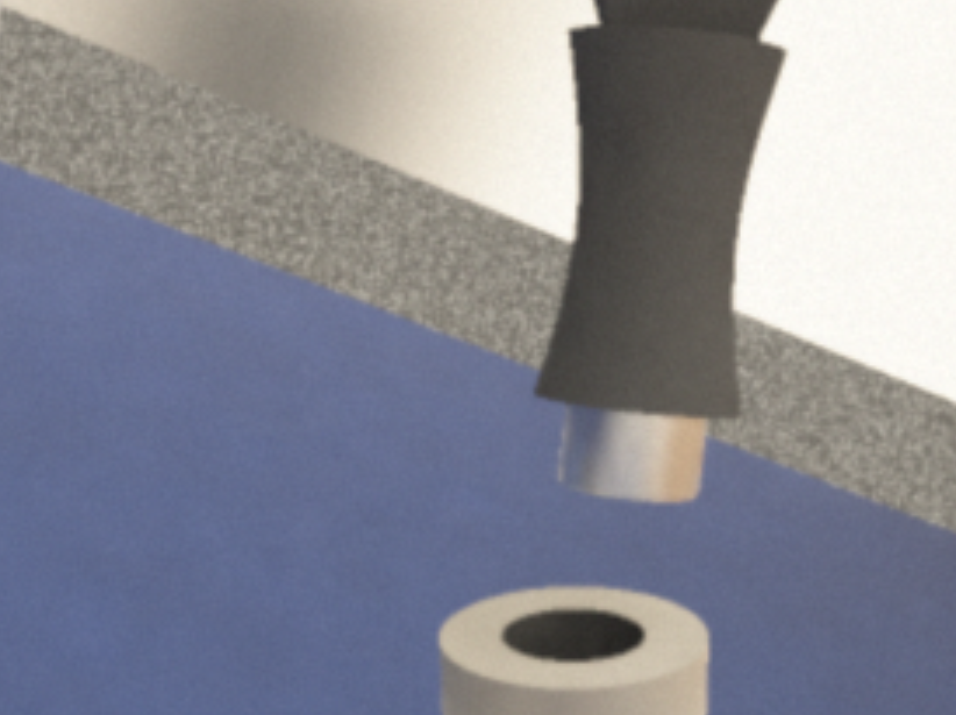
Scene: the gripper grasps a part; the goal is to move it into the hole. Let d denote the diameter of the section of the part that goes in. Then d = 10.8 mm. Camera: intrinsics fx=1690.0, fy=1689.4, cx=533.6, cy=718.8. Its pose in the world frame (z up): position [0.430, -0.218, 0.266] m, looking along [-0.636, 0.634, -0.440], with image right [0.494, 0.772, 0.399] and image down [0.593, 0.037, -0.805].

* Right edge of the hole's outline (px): (646, 634)

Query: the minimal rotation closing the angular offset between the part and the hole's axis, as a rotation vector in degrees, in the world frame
[10, 4, 4]
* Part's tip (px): (627, 490)

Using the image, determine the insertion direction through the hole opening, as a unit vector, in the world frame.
[0.28, 0.31, -0.91]
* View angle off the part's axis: 82°
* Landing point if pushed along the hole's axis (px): (626, 636)
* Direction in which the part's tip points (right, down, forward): [-0.10, 0.96, 0.27]

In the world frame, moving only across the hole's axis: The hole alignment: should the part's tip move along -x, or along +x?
-x
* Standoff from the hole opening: 1.2 cm

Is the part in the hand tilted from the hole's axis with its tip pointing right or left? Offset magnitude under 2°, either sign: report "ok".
Left

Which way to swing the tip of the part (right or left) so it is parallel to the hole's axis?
Right
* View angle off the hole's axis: 68°

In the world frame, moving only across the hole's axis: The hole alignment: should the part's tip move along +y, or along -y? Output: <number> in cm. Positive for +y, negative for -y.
-0.3
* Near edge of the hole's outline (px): (572, 662)

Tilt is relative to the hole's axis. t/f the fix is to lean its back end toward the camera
true

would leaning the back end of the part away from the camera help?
no
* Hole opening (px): (573, 634)
